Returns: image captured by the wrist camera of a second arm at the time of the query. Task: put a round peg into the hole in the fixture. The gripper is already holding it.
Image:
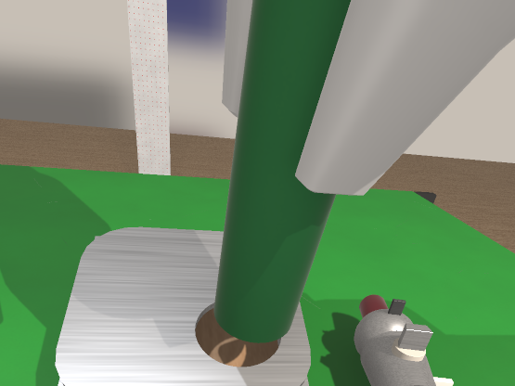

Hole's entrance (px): (238, 330)
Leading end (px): (253, 313)
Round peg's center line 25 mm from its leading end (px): (268, 248)
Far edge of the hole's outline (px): (245, 299)
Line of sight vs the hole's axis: 39°
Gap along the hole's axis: 6 mm
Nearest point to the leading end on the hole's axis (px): (240, 318)
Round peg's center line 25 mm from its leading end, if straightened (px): (266, 253)
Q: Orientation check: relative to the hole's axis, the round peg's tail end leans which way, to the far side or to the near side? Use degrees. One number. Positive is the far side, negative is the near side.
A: 6
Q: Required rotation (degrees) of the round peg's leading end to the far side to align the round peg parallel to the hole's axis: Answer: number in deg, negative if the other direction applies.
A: 6
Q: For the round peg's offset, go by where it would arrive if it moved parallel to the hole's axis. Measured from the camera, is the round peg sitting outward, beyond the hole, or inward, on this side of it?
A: Outward
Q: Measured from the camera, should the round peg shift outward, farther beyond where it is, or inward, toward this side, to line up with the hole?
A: Inward
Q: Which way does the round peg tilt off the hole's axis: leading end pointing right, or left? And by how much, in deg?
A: 1° left
